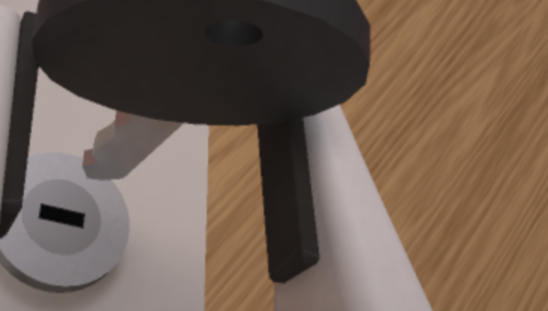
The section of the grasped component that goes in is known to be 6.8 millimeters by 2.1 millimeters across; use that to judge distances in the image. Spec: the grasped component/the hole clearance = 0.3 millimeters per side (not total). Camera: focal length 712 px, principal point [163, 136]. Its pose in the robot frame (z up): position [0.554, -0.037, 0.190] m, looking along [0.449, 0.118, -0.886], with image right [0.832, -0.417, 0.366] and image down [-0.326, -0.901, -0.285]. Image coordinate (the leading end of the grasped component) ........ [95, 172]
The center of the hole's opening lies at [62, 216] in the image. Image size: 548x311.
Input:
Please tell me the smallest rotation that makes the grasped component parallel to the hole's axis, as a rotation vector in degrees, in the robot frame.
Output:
[-10, 13, -1]
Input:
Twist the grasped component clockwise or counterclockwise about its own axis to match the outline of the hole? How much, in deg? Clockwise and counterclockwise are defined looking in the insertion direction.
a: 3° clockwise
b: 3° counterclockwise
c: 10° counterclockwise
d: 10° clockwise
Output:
a
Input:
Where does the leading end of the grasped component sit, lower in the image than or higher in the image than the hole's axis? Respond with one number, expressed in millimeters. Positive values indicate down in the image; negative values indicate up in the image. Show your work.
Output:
Tip at [95, 172], hole at [62, 216]
Gap along the axis ≈ 16.8 mm
Pushed straight in, it lands at [61, 219]
Its miss has a component of 3.7 px down in the image
Scale that way ≈ 5.87 px/mm
Offset = 3.7 / 5.87 = 0.6 mm
=> 0.6
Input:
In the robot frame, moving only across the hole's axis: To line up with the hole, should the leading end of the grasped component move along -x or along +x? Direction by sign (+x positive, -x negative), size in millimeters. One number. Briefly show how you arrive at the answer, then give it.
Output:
Move right ≈ 0.1 mm, along [0.85, -0.53, -0.01]
Move down in the image ≈ -0.6 mm, along [-0.51, -0.83, 0.22]
x: 0.1 × 0.85 + -0.6 × -0.51 = 0.4 mm
=> 0.4
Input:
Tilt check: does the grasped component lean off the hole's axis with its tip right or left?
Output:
Right
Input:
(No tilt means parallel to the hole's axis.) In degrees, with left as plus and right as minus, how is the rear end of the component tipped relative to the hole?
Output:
+6°
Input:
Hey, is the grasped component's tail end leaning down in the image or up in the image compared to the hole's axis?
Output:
Down
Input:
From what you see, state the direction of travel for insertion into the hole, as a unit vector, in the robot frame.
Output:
[-0.13, -0.18, -0.98]
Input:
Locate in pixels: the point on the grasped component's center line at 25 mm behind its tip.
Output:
[140, 121]
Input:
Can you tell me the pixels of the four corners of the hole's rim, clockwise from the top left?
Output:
[40, 203], [85, 213], [83, 228], [38, 218]
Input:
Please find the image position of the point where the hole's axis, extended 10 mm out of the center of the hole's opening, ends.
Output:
[81, 189]
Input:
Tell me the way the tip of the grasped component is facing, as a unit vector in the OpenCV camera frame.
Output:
[-0.28, 0.26, 0.93]
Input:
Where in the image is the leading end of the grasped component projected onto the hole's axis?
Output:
[95, 168]
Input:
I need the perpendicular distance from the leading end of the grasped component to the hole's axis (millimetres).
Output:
0.6
